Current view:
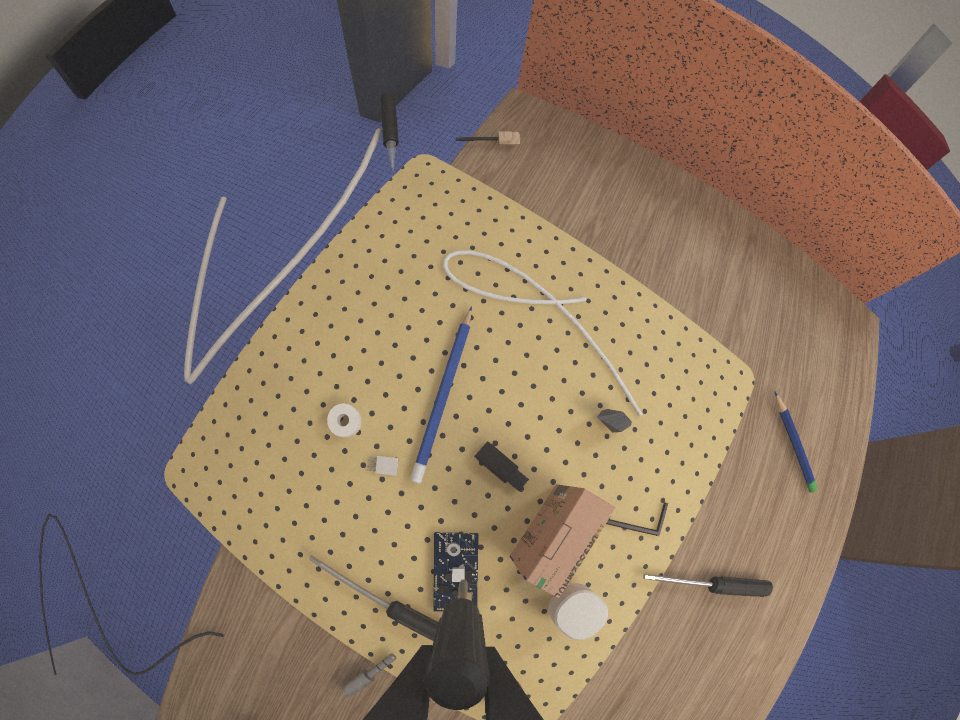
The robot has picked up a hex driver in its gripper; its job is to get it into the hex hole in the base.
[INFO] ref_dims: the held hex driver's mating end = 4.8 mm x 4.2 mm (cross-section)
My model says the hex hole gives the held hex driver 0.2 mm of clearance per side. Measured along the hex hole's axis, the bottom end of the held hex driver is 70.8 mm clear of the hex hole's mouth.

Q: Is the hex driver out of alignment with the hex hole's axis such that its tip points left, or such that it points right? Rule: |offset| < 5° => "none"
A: none

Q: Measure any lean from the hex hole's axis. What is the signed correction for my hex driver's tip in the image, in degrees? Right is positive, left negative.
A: -2°

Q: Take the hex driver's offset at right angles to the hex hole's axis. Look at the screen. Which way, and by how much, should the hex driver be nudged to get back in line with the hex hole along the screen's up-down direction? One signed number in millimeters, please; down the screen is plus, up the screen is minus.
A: -5.9 mm

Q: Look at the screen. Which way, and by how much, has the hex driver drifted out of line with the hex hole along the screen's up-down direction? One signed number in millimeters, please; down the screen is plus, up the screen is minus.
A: +5.9 mm

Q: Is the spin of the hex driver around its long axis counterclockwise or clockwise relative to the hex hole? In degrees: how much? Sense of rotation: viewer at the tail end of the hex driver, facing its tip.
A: Unclear from this view: somewhere between 19° clockwise and 19° counterclockwise. A closer look or another angle would help.

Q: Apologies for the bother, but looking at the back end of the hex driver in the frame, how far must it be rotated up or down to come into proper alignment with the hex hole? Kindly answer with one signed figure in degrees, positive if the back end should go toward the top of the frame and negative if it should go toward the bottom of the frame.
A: -5°

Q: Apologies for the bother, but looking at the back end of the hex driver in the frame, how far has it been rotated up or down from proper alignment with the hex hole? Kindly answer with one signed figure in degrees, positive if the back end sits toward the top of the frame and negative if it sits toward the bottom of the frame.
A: +5°
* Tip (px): [463, 582]
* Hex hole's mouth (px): [453, 549]
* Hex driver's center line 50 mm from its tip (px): [462, 602]
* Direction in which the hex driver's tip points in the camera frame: [-0.03, 0.33, 0.94]
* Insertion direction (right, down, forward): [-0.07, 0.25, 0.97]
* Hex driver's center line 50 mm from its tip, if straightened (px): [466, 610]
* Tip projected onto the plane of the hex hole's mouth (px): [460, 557]
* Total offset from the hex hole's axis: 7.8 mm
